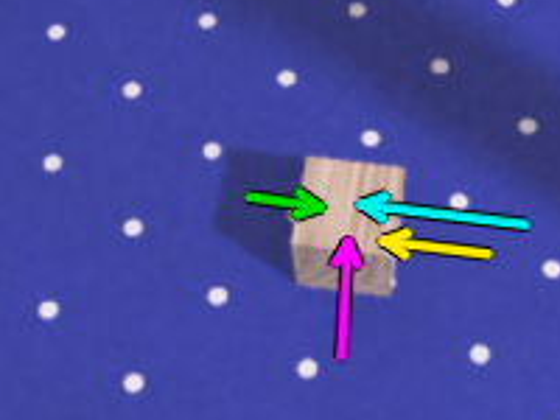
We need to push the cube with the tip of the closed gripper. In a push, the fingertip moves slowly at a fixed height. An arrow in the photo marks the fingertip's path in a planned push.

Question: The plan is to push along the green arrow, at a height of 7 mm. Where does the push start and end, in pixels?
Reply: From [249, 196] to [320, 207]

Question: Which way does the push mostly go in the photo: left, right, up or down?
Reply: right

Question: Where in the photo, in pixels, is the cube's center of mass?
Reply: [349, 227]

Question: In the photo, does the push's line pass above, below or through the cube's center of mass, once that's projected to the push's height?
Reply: Above it

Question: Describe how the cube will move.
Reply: It slides, and turns clockwise by about 20° (seen from above).
